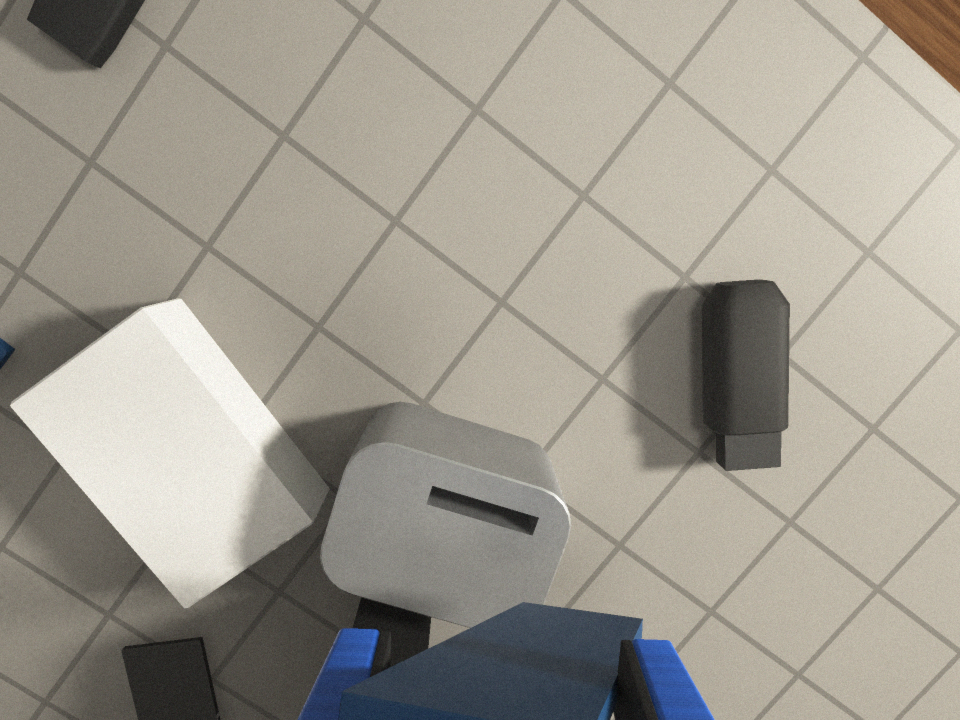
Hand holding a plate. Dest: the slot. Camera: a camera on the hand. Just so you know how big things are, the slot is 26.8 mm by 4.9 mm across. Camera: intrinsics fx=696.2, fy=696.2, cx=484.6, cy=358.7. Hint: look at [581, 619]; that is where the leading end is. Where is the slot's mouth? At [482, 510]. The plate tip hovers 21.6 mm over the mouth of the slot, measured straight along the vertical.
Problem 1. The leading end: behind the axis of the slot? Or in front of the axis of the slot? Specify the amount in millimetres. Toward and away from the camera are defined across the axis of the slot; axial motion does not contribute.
behind, 18.9 mm
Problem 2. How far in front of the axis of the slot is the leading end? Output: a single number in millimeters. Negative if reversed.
-18.9
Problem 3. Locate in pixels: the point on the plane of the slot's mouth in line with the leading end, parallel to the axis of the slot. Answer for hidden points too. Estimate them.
[566, 569]
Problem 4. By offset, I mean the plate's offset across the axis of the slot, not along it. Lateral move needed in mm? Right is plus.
-17.3 mm
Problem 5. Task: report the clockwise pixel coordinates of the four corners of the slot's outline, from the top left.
[432, 485], [539, 517], [532, 535], [426, 504]
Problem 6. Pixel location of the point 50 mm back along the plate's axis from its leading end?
[532, 664]
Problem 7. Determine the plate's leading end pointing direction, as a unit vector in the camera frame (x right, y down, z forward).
[0.27, 0.22, 0.94]
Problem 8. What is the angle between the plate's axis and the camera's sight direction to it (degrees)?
11°
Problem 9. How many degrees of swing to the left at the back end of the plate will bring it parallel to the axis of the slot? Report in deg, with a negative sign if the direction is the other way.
-13
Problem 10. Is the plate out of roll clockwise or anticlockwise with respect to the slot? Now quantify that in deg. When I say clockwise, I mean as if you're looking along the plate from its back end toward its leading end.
anticlockwise, 15°
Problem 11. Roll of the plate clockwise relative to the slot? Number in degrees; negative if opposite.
-15
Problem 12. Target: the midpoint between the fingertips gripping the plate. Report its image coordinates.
[503, 671]
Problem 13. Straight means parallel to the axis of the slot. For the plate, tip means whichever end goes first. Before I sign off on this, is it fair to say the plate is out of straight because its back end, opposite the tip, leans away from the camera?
No
